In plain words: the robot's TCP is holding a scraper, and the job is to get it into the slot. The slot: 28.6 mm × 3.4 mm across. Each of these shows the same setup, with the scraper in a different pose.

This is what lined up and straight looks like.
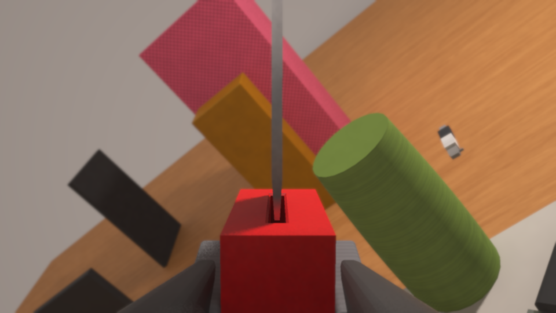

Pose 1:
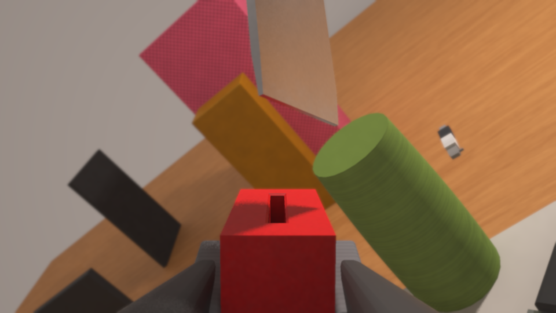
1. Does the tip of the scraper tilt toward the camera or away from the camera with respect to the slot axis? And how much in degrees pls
21 degrees toward

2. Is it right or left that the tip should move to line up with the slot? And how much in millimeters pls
5 mm left

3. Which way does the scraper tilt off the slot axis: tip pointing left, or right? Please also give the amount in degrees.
6 degrees right

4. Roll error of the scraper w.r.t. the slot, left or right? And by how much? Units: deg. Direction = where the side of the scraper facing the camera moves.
36 degrees left

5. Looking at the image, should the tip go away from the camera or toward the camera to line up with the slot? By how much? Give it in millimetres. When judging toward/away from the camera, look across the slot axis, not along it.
8 mm away
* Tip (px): [303, 112]

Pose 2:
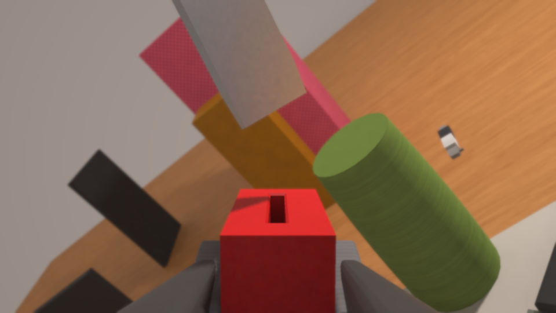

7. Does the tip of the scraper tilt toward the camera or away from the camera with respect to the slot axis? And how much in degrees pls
2 degrees away

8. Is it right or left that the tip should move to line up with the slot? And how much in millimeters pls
0 mm

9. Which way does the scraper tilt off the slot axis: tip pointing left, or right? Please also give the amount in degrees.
27 degrees right

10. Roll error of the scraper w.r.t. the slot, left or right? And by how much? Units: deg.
36 degrees left

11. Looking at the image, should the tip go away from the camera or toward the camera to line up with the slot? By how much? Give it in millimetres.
7 mm toward
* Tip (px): [277, 109]

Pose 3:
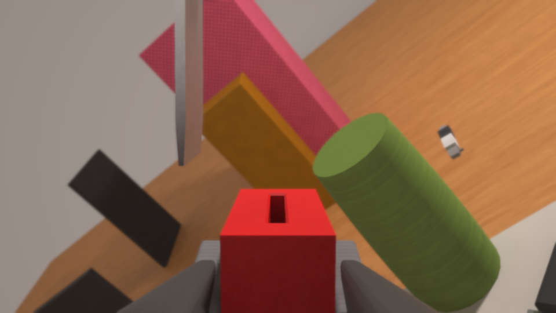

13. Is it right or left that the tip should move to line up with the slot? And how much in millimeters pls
19 mm right

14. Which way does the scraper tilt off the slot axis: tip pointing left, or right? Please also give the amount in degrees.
1 degree left

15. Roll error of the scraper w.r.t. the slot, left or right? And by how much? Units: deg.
2 degrees right

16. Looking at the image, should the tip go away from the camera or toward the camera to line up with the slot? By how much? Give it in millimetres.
7 mm toward
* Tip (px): [191, 158]

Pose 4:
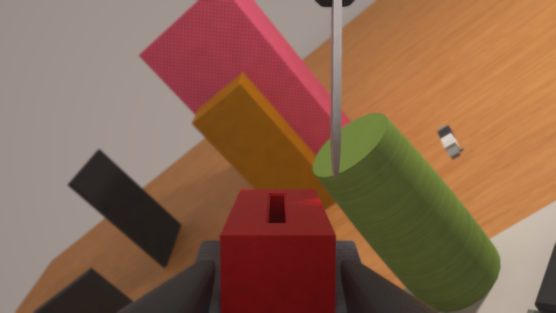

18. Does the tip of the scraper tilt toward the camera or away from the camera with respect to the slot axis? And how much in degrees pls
4 degrees toward

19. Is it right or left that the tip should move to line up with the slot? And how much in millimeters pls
14 mm left

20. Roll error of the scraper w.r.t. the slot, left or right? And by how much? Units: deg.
5 degrees left

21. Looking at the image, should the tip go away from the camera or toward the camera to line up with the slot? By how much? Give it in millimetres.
28 mm toward
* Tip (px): [334, 174]

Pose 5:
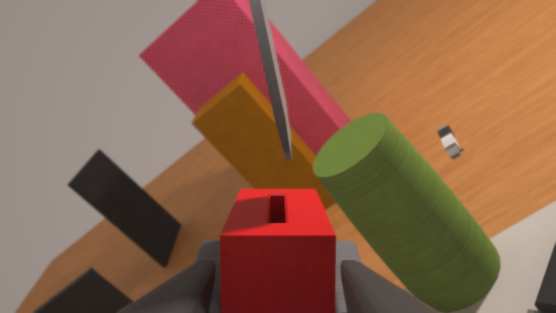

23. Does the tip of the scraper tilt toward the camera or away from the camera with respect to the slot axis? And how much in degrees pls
7 degrees away

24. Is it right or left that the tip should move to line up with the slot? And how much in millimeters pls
3 mm left

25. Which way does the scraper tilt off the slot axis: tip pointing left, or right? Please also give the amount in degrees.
12 degrees right

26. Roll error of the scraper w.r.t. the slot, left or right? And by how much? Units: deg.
2 degrees left

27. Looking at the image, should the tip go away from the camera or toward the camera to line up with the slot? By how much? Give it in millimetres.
2 mm toward
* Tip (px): [288, 146]
